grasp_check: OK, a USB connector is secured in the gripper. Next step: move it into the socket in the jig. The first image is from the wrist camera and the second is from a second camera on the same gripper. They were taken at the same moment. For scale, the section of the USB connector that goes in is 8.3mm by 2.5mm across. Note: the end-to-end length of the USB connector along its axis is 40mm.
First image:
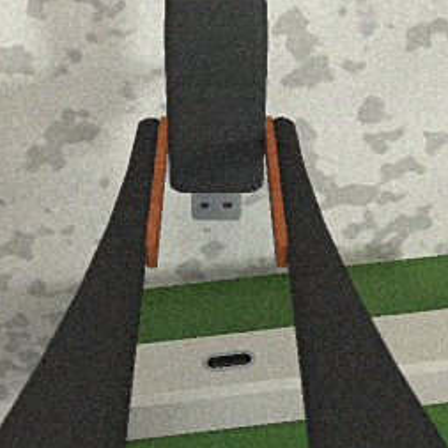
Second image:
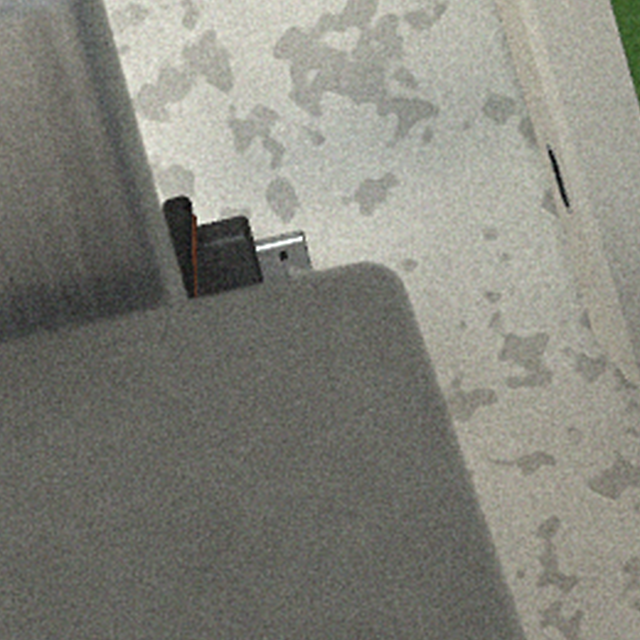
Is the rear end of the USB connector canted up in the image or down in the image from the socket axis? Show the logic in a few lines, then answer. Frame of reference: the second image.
Tip at (309, 257)
10 mm back along its center line: (238, 273)
If it were straight, that would be at (240, 279)
The difference has a component of 6.0 px up in the image
At about 7.62 px/mm, that's 6.0 / 7.62 = 0.8 mm
Its rear end leans asin(0.8 / 10) = 5° that way, so its tip points down in the image
So: Up
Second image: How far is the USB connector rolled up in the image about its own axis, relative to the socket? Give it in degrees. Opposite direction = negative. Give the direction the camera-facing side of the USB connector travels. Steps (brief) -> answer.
Across its tip, its midline runs from (303, 230) to (316, 283)
Matched to the socket, that would run from (302, 229) to (316, 285)
So it's rolled about 5° down in the image
So: -5
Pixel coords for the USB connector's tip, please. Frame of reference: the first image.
(216, 217)
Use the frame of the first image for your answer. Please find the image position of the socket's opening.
(229, 360)
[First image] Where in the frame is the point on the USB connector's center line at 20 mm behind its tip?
(216, 112)
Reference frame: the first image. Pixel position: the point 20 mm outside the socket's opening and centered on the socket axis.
(222, 284)
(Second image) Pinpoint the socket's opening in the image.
(559, 179)
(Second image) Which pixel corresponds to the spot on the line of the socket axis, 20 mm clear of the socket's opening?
(417, 223)
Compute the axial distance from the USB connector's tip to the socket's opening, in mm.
35.3
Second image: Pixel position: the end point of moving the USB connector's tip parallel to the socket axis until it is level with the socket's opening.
(559, 178)
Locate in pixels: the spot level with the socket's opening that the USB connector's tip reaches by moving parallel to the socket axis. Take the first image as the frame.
(229, 360)
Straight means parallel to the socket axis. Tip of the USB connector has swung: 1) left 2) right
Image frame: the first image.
1
